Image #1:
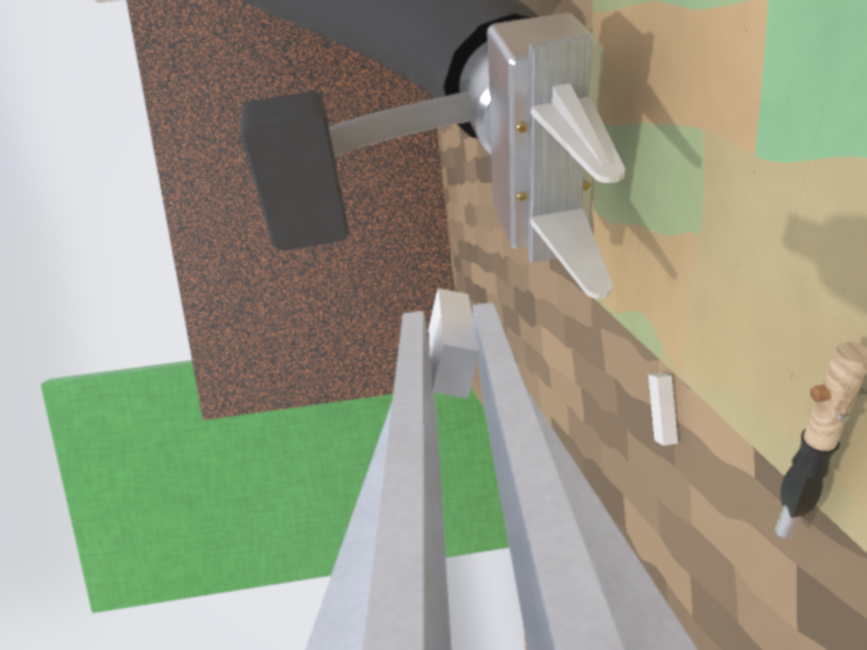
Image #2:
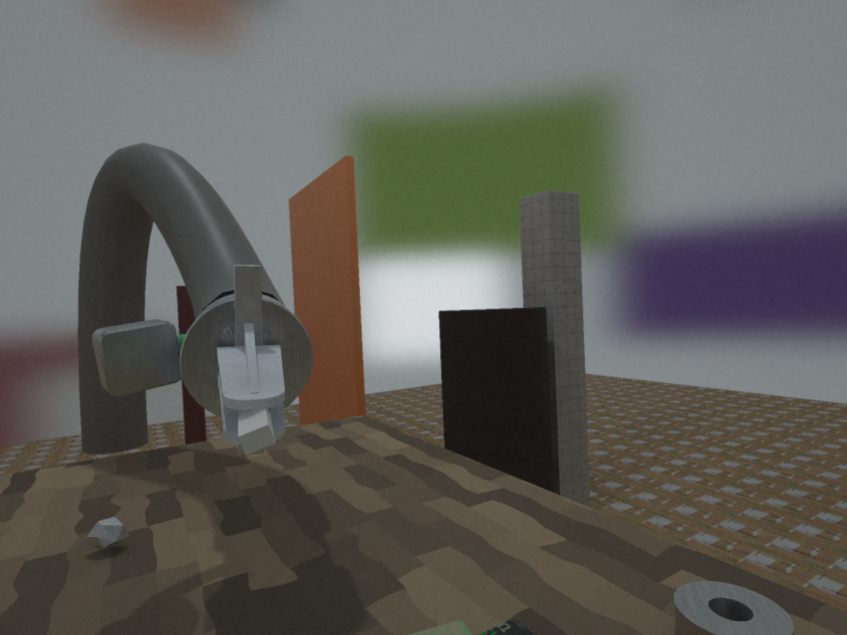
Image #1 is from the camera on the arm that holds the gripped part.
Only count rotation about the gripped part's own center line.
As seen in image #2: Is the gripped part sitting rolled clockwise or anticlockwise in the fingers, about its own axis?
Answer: Anticlockwise
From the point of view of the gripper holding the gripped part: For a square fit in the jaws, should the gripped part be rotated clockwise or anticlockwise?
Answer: Anticlockwise
